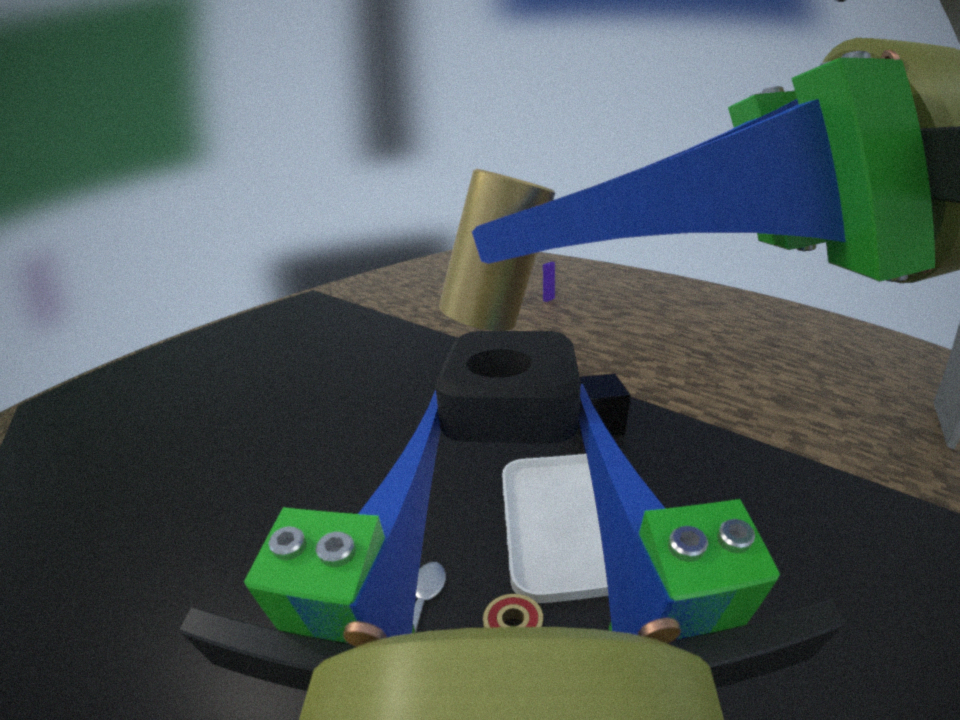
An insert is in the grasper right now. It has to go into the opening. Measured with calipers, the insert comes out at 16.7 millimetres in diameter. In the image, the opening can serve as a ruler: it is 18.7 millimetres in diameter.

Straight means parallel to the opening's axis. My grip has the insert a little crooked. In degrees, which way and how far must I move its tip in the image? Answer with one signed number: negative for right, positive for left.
-17.5°
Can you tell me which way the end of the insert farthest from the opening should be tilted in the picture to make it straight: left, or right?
Left
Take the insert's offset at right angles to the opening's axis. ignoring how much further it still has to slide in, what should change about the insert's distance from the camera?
make it farther
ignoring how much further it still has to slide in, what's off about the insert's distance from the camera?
it's too close
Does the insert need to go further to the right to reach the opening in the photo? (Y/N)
Y
